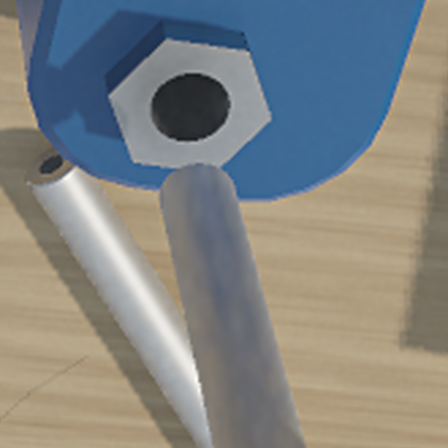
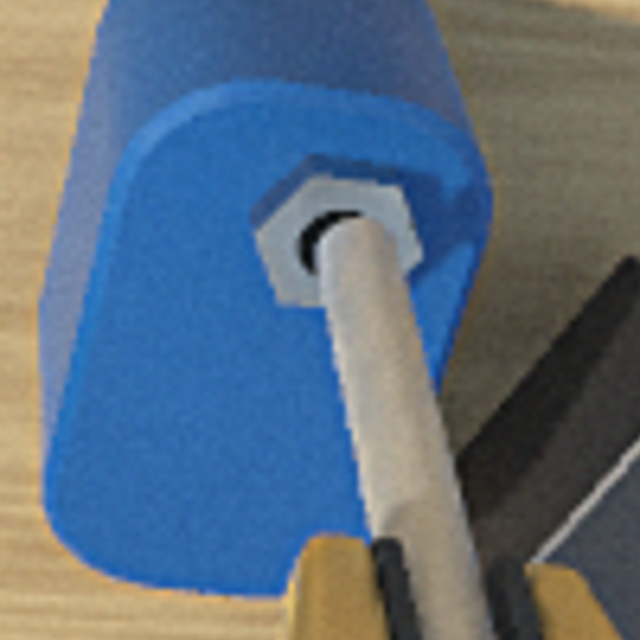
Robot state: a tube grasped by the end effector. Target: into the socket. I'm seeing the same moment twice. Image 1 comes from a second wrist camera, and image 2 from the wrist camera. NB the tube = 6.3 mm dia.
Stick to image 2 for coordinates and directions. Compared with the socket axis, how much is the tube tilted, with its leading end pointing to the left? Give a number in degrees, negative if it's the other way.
0.0

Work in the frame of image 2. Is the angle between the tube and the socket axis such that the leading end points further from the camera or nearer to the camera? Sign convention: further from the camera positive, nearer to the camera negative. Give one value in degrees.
0.0

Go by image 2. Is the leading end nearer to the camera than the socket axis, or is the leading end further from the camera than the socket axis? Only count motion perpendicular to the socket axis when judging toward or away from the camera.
nearer

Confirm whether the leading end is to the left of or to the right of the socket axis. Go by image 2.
right

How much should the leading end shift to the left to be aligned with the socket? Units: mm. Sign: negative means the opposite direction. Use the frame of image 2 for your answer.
1
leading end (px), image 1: [196, 195]
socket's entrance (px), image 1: [190, 107]
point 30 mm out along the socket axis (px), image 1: [245, 319]
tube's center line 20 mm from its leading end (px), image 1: [233, 342]
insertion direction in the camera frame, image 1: [0.00, -0.48, 0.88]
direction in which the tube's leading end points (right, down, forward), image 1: [0.00, -0.48, 0.88]
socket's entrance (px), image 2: [338, 245]
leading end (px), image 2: [355, 252]
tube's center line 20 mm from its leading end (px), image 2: [392, 409]
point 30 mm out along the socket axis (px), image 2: [390, 480]
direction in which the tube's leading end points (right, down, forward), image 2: [0.00, -0.48, 0.88]
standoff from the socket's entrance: 7 mm
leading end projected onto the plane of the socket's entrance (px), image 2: [344, 201]
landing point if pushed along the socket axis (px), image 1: [185, 149]

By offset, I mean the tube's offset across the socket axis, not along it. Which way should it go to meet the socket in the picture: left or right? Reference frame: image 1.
Right
